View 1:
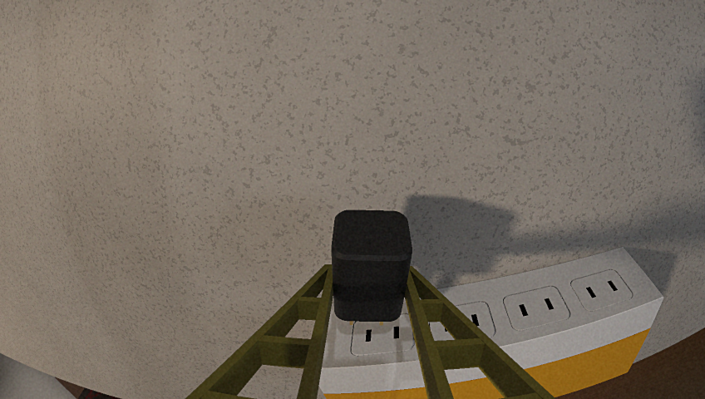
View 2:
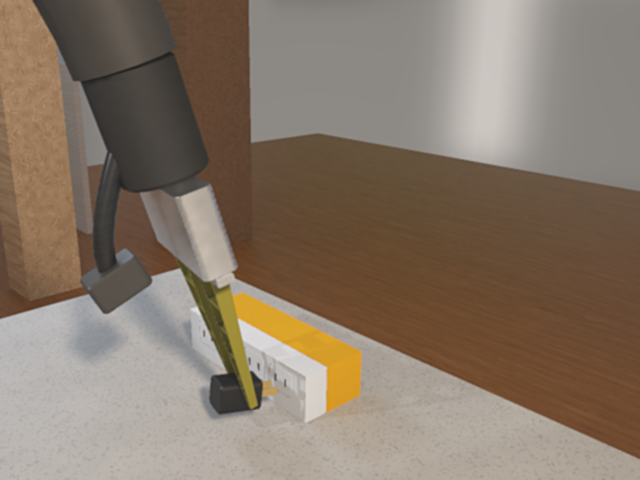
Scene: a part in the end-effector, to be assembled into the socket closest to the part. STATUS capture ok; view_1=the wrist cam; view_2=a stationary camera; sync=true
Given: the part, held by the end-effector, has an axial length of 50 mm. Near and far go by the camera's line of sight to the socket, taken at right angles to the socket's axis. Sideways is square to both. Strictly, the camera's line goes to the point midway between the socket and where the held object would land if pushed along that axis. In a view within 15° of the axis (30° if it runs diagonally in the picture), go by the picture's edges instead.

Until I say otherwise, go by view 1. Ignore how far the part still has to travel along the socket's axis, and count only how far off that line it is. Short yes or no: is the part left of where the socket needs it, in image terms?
Yes

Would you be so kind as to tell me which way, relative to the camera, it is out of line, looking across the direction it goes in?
Away from the camera

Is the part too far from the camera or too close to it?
Too far from the camera, by 1.7 mm.

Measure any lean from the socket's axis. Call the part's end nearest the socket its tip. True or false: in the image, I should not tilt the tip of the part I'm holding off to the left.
True

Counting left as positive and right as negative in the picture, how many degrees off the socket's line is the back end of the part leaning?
-12°

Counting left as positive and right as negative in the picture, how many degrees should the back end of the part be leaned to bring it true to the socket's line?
12°

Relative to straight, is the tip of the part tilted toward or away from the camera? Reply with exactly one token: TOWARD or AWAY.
AWAY

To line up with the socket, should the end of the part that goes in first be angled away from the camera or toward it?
toward
